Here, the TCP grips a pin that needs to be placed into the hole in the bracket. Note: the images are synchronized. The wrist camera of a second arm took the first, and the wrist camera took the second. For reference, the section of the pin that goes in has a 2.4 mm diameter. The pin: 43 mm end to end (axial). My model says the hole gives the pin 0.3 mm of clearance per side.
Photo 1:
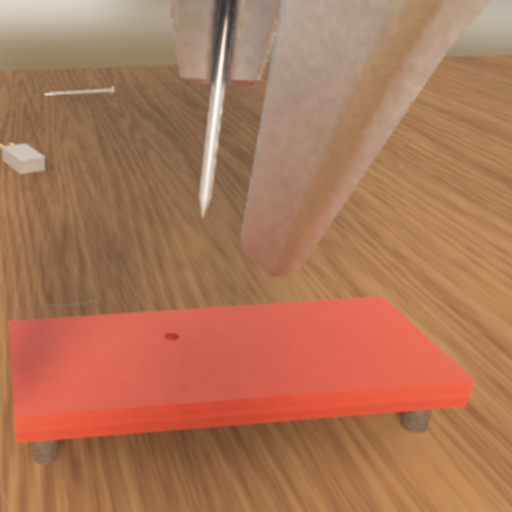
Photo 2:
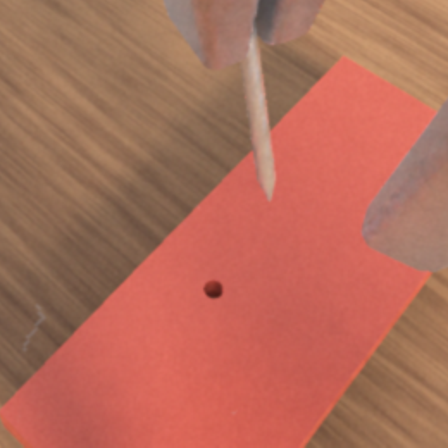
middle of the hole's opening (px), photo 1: [171, 336]
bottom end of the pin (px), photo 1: [202, 217]
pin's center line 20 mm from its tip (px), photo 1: [216, 105]
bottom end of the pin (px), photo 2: [269, 200]
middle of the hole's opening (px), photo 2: [213, 289]
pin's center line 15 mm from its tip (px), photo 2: [256, 104]
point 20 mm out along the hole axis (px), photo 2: [220, 224]
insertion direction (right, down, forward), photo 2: [0.00, 0.66, 0.75]
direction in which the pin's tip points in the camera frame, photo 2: [0.17, 0.86, 0.48]
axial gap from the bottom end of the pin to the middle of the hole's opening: 28.9 mm
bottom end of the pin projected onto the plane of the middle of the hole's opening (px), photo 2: [252, 299]
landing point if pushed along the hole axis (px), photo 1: [190, 349]

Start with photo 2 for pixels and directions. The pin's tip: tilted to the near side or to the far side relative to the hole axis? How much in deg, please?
18 degrees to the near side

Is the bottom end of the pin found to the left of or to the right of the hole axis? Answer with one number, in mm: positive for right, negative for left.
6.1

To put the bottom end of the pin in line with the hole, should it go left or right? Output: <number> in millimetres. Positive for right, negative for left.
-6.1

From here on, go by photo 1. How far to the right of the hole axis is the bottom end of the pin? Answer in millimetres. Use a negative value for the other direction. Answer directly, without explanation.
4.1

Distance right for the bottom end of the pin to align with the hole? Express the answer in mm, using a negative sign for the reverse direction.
-4.1

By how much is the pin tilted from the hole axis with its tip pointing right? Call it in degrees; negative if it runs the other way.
-2

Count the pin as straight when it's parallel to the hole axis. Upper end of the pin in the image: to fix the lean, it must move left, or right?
left
